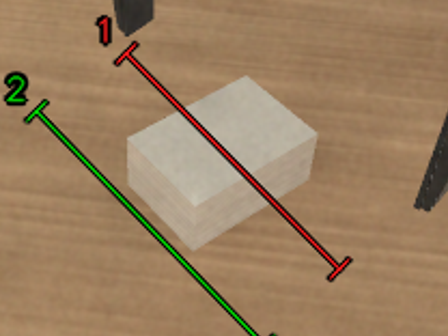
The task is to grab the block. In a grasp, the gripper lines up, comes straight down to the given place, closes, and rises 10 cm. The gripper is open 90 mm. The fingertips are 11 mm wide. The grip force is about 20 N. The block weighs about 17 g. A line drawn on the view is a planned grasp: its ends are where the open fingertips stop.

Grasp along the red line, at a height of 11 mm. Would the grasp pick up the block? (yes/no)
yes
